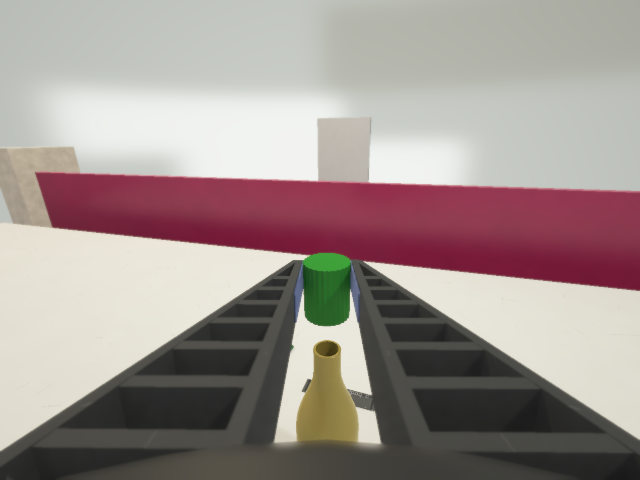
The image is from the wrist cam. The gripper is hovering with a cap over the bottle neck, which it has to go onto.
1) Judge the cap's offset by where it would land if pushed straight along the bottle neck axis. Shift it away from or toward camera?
Away
